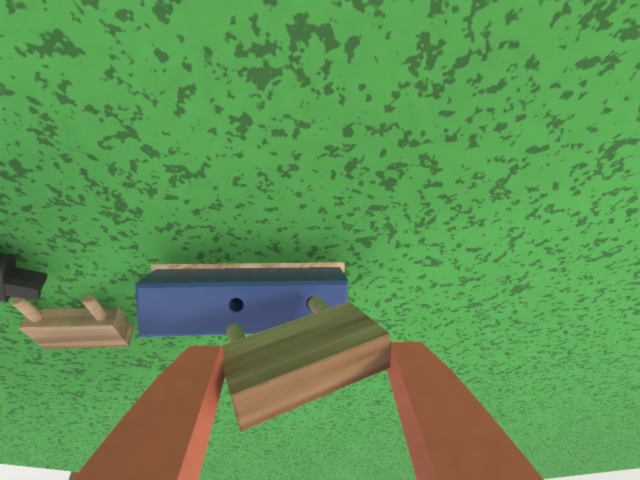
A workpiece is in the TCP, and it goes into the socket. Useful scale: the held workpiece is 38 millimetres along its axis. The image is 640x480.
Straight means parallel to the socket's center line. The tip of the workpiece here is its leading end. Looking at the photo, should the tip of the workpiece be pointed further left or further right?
It should be pointed further right.
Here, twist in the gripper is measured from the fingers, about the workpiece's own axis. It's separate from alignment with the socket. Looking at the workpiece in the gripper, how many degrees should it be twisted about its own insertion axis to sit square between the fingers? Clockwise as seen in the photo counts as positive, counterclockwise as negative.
10.3°
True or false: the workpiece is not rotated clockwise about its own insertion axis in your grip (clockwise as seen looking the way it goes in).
True
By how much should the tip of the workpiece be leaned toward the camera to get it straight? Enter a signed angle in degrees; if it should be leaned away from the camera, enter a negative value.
-1.7°
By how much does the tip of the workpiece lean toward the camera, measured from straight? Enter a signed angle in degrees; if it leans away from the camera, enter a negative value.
1.7°
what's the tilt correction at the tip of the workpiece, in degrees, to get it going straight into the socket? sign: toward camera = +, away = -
-1.7°
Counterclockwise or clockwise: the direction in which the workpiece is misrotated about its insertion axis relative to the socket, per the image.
counterclockwise
